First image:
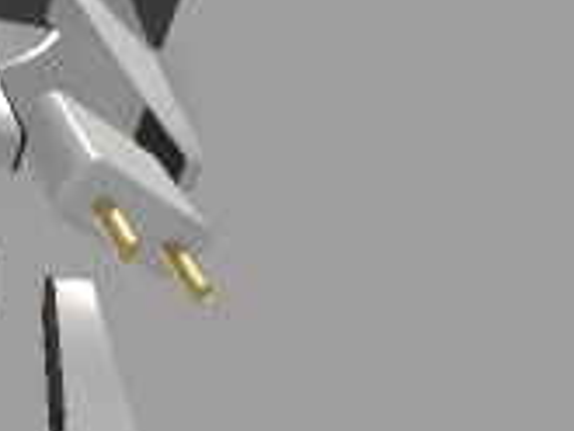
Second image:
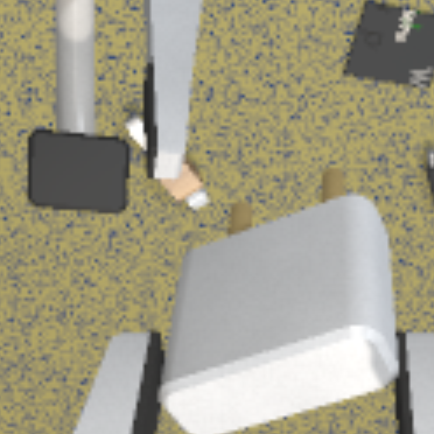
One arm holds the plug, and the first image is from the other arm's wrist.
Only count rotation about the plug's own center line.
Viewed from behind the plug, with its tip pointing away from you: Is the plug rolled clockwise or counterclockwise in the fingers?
Counterclockwise
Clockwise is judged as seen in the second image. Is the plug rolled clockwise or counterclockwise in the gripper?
Counterclockwise
